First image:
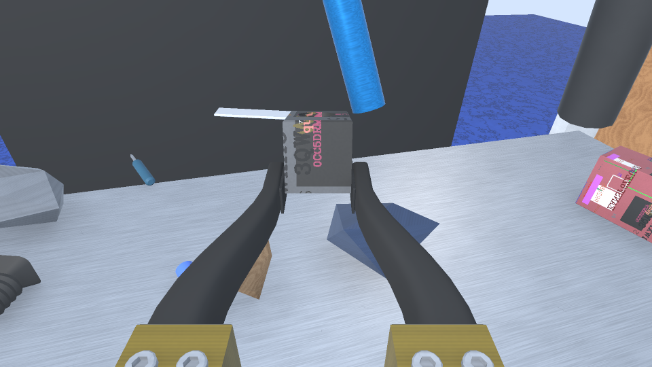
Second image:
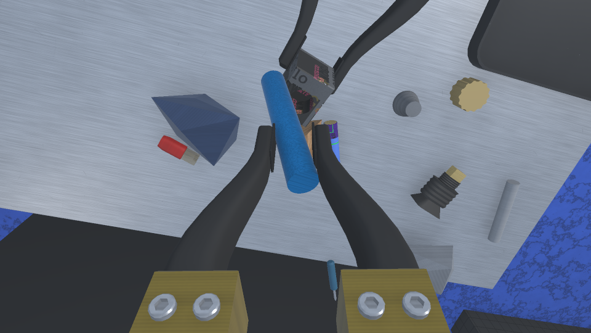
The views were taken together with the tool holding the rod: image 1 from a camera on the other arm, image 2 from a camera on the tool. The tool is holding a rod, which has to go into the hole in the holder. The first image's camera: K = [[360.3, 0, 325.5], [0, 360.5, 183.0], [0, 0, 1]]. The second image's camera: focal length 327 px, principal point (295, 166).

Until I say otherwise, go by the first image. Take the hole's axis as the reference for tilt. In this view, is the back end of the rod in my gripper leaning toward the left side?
Yes
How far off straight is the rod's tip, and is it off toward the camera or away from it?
4°, away from the camera
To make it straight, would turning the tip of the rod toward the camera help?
Yes
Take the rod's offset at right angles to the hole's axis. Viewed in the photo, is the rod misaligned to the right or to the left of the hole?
Right
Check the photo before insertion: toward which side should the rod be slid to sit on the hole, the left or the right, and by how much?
The left, 17.7 mm
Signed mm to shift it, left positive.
17.7 mm
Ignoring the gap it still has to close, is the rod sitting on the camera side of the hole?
Yes
